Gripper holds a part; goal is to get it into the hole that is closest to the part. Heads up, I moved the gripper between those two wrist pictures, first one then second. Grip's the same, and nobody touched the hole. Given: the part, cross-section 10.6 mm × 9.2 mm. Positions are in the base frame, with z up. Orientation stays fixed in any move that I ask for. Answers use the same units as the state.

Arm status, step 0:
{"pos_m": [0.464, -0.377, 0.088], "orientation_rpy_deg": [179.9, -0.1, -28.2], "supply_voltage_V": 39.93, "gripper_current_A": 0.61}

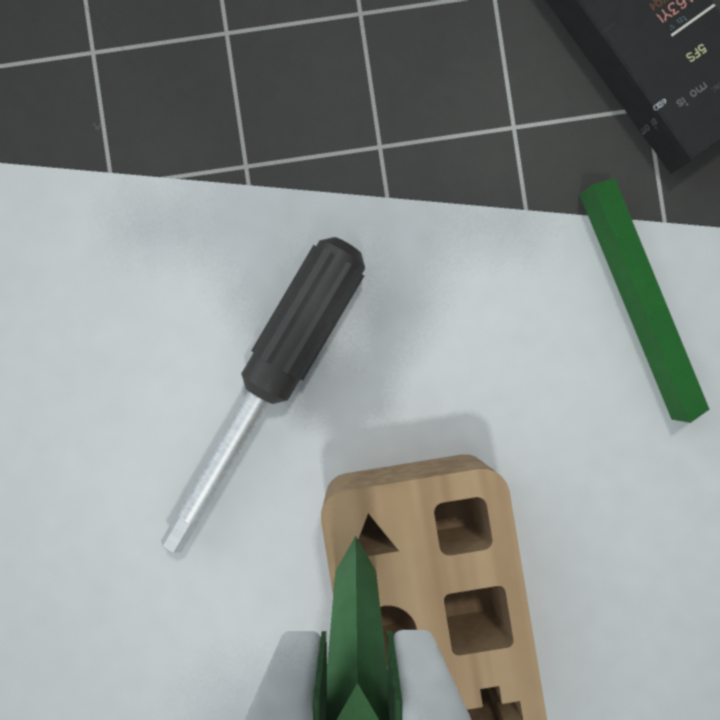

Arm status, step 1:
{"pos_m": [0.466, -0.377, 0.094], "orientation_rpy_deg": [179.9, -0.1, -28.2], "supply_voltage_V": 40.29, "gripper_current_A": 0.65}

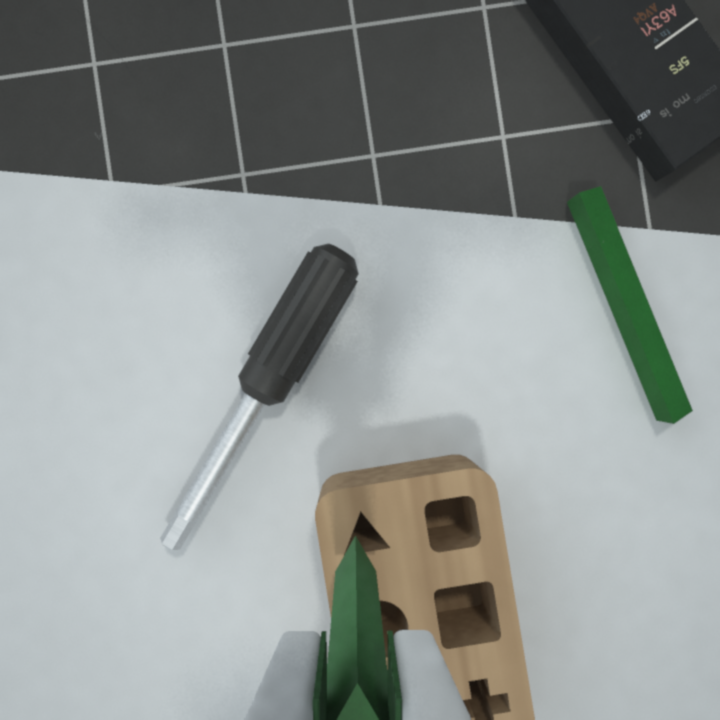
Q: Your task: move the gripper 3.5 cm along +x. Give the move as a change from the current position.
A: [0.035, 0.000, 0.000]
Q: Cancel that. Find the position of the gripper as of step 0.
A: [0.464, -0.377, 0.088]
